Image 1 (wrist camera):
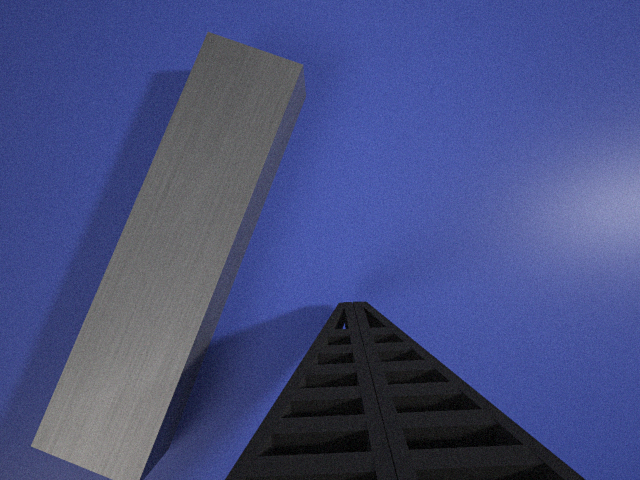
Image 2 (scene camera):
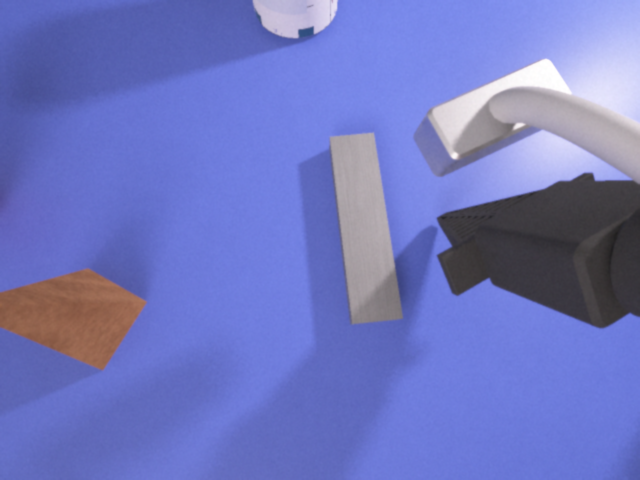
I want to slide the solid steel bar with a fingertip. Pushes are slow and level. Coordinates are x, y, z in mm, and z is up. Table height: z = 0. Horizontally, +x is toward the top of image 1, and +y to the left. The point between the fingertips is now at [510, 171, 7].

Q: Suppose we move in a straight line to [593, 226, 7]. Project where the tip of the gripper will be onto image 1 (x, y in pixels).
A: [202, 80]

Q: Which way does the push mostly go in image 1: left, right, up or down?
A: up

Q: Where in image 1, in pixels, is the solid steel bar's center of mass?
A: [187, 247]

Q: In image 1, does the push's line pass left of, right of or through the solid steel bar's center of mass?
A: Right of it

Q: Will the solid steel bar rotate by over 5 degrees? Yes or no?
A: Yes
